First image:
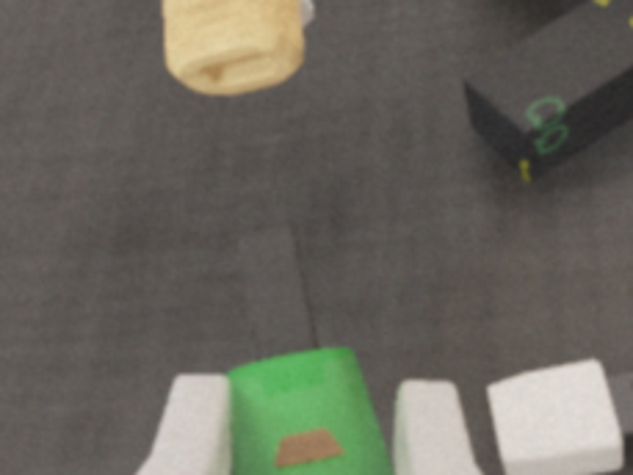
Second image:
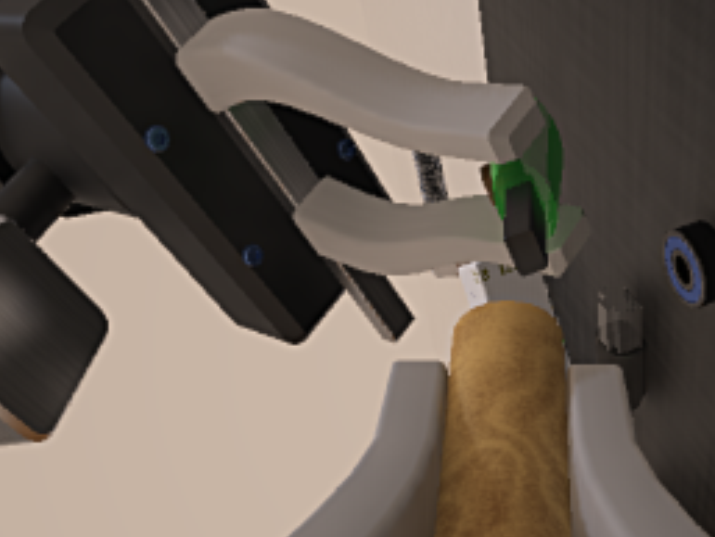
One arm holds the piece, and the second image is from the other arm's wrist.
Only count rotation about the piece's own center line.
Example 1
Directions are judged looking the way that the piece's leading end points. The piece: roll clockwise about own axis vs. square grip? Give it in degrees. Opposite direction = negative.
-1
